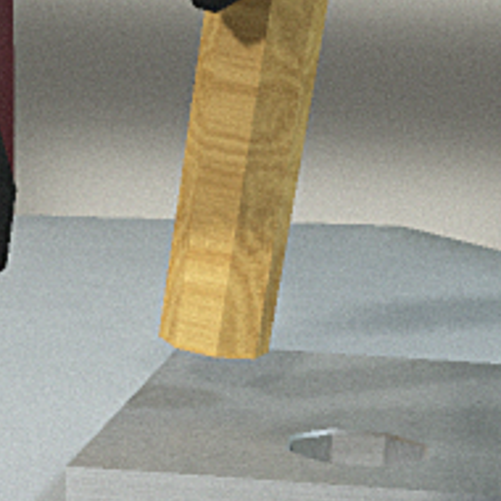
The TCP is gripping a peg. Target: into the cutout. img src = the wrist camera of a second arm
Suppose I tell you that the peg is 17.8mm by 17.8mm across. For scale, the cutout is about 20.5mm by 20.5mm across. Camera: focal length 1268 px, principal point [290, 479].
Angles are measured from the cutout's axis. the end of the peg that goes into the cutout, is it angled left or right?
left

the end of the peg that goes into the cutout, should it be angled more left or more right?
right

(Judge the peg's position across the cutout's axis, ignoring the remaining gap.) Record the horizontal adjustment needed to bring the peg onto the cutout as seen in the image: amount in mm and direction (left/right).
24 mm right

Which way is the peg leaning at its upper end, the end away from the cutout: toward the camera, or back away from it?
Toward the camera

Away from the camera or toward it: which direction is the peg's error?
Away from the camera.

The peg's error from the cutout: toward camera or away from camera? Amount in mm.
Away from camera, 30 mm.
